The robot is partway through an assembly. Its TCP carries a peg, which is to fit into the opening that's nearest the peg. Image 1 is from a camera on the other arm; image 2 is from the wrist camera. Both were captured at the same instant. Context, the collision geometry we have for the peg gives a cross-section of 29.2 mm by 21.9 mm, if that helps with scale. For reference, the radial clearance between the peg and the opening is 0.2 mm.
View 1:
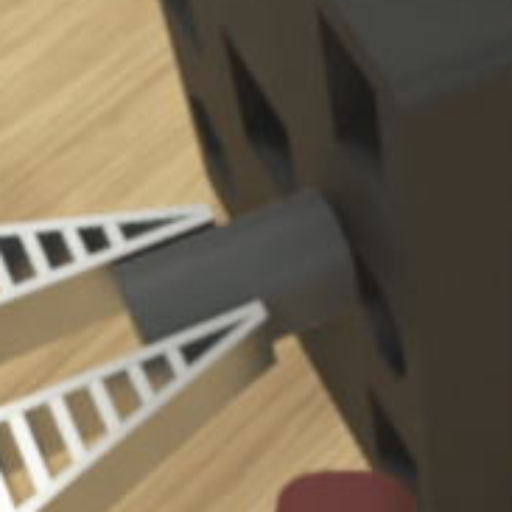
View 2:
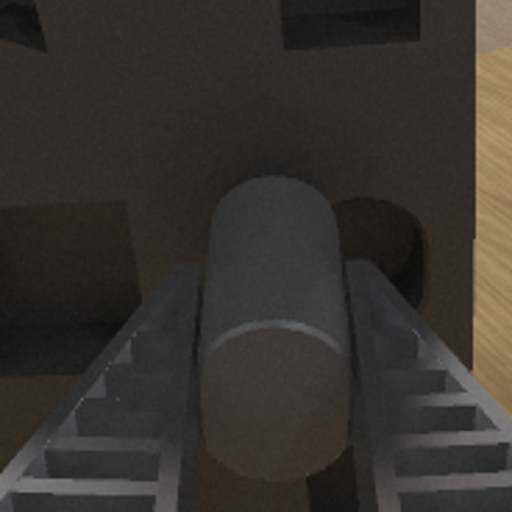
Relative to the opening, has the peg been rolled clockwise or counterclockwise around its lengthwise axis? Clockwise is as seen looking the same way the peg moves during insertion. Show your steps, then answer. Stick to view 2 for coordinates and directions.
Across its leading end, its midline runs from (215, 249) to (333, 248)
Matched to the opening, that would run from (215, 252) to (333, 245)
So it's rolled about 4° clockwise
Answer: clockwise
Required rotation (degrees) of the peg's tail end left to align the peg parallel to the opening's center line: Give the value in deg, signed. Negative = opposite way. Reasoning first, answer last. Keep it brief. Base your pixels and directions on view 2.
Leading end at (274, 249)
30 mm back along its center line: (274, 350)
If it were straight, that would be at (276, 352)
The difference has a component of 1.2 px left
At about 6.71 px/mm, that's 1.2 / 6.71 = 0.2 mm
Its tail end leans asin(0.2 / 30) = 0° that way
Answer: 0
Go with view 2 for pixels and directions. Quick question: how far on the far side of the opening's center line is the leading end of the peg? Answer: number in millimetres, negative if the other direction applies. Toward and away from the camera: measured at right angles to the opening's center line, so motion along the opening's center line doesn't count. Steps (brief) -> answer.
View 2: leading end at (274, 249), opening at (363, 275)
View 1: leading end at (337, 248), opening at (378, 320)
Let g be the gap along the axis, d the offset away from view 2's camera, and s the offset to the right in view 2
s ≈ -15.2 mm
In view 2 it looks -6.8 mm out along the axis: 0.54 g + 0.84 d + 0.06 s = -6.8
In view 1 it looks 1.8 mm out along the axis: 0.98 g + 0.17 d - 0.11 s = 1.8
Solving: g = 1.5 mm, d = -8.0 mm
Answer: -8.0
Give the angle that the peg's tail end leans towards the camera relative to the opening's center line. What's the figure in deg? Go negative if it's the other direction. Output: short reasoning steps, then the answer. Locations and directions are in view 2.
If it were straight, the peg would be seen about 31° from end-on
It's seen about 31° from end-on
Its tail end leans 31 - 31 = 0°
Answer: 0
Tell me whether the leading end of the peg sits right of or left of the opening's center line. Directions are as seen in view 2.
left
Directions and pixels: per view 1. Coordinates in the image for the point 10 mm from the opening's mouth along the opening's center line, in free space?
(334, 339)
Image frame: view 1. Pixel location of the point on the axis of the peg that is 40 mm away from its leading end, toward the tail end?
(154, 323)
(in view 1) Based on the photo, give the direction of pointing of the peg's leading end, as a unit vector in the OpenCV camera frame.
[0.89, -0.40, 0.23]
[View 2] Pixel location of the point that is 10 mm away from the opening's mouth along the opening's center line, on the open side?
(367, 306)
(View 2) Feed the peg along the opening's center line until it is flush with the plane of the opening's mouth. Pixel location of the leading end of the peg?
(274, 245)
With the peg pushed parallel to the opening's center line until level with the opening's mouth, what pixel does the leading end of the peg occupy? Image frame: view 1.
(343, 245)
